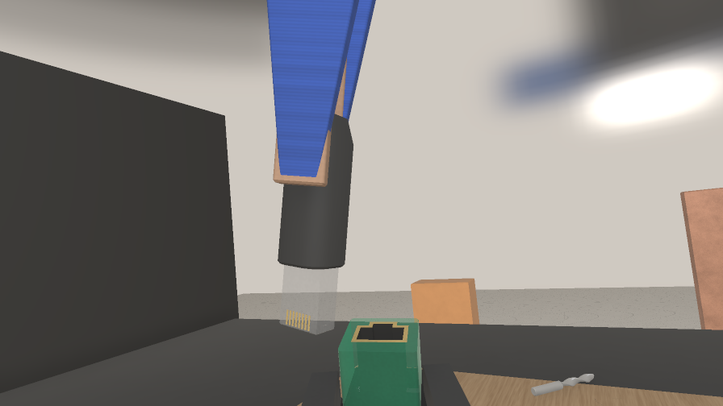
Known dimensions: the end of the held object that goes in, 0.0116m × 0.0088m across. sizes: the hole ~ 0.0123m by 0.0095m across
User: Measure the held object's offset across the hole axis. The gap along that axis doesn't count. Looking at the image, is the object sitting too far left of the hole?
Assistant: Yes

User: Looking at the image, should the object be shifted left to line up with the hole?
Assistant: No

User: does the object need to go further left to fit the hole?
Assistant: no

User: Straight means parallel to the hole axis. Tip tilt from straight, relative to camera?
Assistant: 9° toward the camera.

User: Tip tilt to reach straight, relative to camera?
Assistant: 9° away from the camera.

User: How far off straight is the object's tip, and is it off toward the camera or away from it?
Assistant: 9°, toward the camera

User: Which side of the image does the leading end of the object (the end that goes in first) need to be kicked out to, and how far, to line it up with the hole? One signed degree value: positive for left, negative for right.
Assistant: -9°

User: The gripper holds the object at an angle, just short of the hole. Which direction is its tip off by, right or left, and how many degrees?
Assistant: Left, 9 degrees

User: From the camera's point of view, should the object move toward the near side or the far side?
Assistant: Toward the far side.
